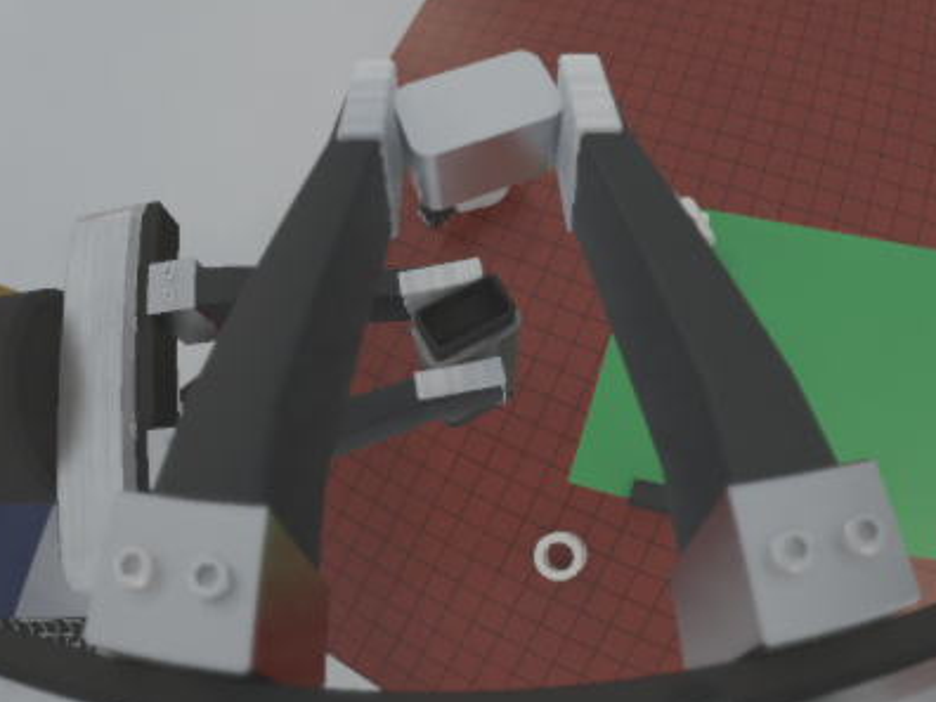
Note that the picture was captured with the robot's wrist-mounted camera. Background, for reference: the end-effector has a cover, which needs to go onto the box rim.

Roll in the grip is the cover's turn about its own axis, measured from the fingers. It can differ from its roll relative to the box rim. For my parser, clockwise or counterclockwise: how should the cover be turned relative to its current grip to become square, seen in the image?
clockwise
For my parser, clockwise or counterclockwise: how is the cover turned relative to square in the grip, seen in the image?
counterclockwise
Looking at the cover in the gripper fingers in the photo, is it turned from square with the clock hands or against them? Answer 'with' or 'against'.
against
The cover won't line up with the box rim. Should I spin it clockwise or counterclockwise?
Spin it 7° counterclockwise.
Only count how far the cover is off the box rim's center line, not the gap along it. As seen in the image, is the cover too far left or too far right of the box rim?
Too far right
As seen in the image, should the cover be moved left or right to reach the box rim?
Left
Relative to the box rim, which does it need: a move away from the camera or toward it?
toward
